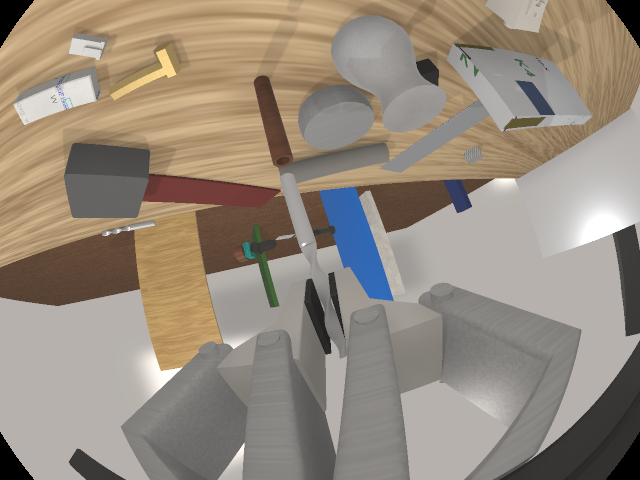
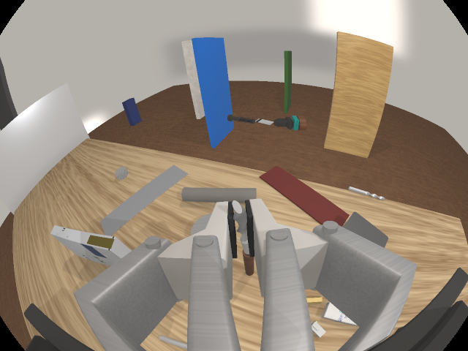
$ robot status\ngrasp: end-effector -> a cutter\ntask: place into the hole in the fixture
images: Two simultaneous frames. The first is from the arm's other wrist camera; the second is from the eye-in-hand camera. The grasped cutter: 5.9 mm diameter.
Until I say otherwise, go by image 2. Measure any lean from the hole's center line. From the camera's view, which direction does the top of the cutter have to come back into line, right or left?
Right
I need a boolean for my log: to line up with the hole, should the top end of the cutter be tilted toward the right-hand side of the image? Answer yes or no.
yes
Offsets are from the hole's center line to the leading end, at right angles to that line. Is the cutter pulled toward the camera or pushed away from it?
pulled
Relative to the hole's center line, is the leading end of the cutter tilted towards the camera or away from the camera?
Away
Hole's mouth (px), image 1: (283, 161)
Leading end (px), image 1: (286, 176)
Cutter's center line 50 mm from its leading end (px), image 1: (326, 299)
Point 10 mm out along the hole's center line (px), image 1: (288, 180)
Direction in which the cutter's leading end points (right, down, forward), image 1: [-0.30, -0.88, 0.36]
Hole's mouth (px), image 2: (248, 251)
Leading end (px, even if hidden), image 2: (248, 250)
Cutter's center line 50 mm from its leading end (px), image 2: (242, 226)
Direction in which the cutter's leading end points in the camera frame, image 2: [0.13, 0.61, 0.78]
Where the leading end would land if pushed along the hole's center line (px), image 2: (248, 255)
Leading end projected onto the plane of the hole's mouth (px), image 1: (281, 157)
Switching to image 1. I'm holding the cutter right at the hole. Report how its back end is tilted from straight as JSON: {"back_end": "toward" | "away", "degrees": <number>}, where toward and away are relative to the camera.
{"back_end": "toward", "degrees": 10.0}
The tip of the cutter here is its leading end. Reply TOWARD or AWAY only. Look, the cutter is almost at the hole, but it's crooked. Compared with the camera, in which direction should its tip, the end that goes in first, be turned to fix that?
TOWARD
